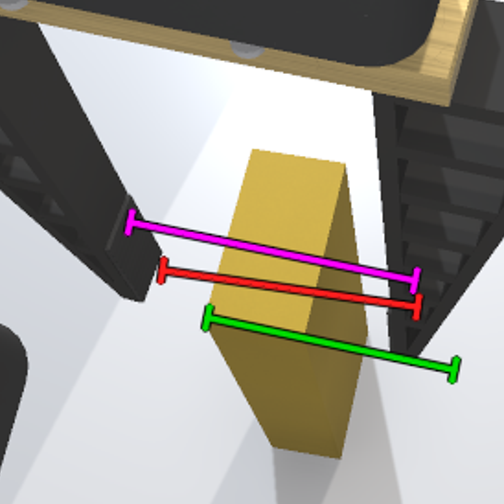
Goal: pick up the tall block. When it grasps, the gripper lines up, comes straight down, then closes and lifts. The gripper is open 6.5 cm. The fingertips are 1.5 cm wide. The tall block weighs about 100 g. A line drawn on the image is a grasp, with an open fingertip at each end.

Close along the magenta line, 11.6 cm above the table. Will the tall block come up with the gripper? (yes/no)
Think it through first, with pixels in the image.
Open fingertips: [130, 222] and [415, 280]
Way in: clear.
Between the pads: nothing. They close 0.7 cm short of it.
Answer: no
